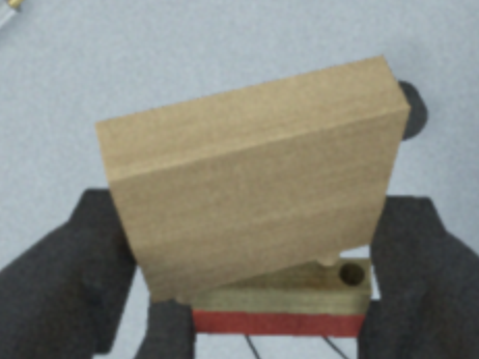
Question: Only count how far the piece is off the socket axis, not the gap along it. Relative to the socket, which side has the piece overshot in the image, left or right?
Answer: Left
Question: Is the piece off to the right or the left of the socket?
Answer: It's off to the left.
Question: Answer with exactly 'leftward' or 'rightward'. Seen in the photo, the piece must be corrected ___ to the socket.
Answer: rightward
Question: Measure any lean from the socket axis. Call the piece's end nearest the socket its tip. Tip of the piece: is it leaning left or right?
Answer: Right.
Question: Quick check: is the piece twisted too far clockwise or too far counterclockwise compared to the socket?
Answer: counterclockwise
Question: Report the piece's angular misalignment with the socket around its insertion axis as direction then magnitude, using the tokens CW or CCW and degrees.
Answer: CCW 17
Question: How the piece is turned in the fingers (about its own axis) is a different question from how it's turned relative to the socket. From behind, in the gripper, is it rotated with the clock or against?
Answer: against
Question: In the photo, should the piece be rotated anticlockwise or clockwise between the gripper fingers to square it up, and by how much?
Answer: It should be rotated 17° clockwise between the fingers.
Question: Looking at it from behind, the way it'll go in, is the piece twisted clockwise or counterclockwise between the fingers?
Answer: counterclockwise
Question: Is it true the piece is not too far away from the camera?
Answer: Yes
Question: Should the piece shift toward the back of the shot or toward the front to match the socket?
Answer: Toward the back
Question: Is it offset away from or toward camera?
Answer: Toward
